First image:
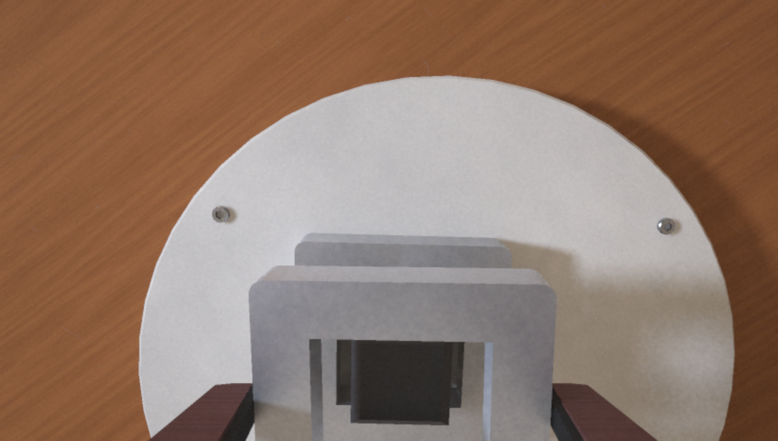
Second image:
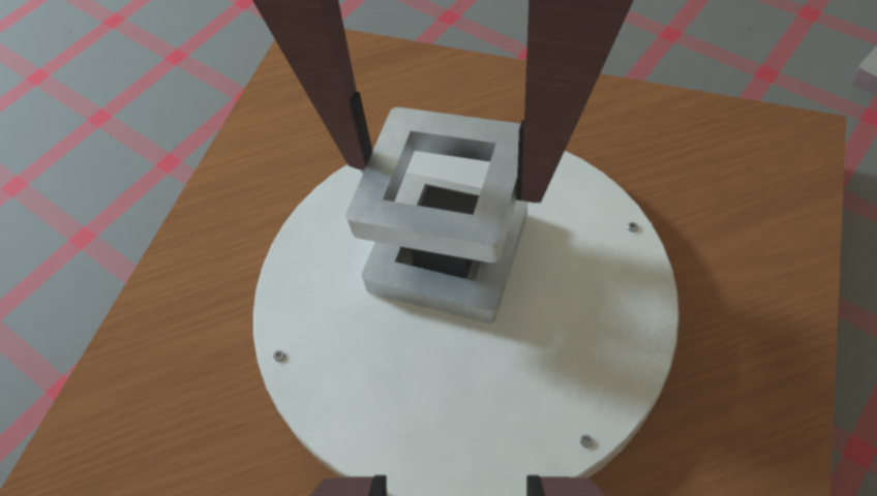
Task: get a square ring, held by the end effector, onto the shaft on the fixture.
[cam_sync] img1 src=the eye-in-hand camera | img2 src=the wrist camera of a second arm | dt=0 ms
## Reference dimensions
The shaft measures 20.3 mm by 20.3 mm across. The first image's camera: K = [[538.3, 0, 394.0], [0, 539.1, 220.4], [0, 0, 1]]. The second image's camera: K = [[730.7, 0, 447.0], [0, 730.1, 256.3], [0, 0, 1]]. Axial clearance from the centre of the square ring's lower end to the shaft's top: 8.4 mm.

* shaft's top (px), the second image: [443, 209]
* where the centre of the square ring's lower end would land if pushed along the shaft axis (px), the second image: [445, 205]
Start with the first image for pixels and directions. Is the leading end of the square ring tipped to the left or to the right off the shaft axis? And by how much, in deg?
3° right
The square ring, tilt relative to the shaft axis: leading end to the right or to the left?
right
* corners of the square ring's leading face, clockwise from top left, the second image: [396, 126], [532, 145], [498, 264], [350, 237]
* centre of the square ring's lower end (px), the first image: [402, 396]
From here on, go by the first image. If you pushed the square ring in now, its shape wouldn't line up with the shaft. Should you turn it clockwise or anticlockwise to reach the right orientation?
Turn it clockwise.
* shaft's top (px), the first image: [401, 382]
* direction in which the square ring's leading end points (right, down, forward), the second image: [0.10, 0.54, 0.83]
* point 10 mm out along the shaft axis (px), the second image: [441, 191]
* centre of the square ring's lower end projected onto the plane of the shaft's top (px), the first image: [401, 375]
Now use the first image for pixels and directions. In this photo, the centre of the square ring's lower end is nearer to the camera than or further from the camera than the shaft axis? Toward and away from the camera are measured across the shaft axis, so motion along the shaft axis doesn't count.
nearer
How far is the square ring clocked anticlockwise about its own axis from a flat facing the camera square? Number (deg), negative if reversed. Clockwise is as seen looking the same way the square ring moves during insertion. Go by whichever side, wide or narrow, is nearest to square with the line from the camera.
4
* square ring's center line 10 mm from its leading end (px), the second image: [440, 171]
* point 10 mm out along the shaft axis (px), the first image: [402, 409]
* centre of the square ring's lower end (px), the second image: [443, 190]
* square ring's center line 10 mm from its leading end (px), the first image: [400, 425]
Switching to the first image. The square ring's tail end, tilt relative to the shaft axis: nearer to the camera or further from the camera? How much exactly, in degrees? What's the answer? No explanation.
1° nearer
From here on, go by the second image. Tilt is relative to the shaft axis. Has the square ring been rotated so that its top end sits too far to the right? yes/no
no
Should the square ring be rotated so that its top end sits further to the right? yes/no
yes
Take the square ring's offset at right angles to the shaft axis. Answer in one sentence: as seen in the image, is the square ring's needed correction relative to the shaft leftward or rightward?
Its needed correction is leftward.
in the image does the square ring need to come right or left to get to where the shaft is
left
